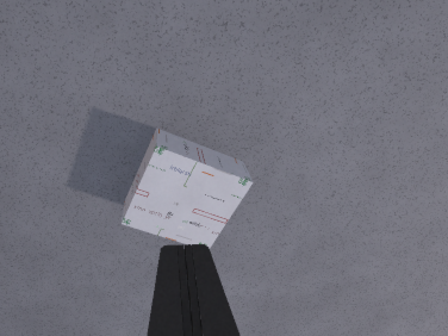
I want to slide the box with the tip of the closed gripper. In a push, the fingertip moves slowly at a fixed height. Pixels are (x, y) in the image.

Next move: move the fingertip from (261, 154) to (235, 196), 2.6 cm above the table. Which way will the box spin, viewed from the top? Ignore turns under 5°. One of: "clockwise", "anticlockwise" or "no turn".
clockwise
